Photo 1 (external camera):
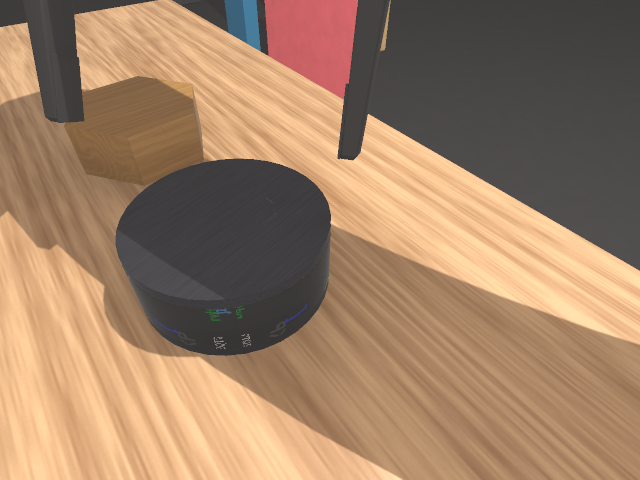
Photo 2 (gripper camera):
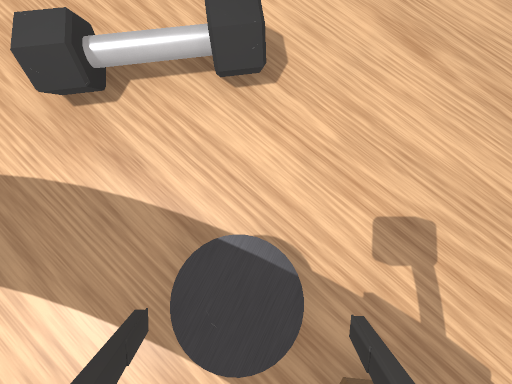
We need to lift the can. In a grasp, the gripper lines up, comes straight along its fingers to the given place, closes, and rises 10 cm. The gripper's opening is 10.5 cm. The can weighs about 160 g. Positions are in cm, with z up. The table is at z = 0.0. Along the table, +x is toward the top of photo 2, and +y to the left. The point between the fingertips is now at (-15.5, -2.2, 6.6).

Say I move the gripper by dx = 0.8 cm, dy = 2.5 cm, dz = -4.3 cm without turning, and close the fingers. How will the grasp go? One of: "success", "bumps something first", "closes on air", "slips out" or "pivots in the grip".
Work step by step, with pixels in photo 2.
Open fingertips: (135, 295) and (290, 299)
Their height above the table: 2.3 cm
Way in: a finger hits the can at (293, 323).
Answer: bumps something first
